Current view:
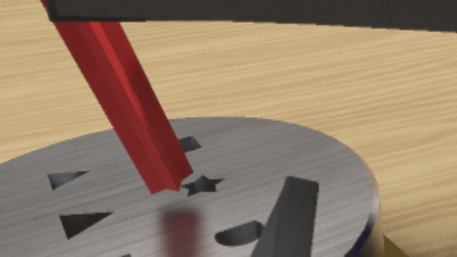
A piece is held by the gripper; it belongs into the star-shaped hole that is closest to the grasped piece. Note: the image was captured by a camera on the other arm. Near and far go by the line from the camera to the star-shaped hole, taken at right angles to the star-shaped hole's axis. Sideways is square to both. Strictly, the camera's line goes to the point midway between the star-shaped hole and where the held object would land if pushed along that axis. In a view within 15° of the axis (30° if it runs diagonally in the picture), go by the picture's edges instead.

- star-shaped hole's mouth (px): [202, 185]
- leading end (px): [170, 179]
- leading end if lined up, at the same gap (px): [198, 170]
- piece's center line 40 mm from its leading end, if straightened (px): [133, 41]
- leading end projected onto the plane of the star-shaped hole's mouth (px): [174, 195]
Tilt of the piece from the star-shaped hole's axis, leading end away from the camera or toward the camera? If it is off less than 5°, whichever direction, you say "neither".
away
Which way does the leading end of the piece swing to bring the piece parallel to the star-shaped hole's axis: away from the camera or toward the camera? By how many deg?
toward, 13°
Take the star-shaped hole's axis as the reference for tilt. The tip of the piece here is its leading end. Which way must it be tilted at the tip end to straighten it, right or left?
left
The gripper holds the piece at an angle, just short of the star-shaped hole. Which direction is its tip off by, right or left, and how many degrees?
Right, 10 degrees
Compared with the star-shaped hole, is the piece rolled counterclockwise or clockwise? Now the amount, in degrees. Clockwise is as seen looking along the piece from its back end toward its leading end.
clockwise, 16°
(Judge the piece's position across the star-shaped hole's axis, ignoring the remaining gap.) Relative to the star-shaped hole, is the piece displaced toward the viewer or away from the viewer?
Toward the viewer
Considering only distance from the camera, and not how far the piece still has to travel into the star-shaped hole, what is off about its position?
It is too close to the camera
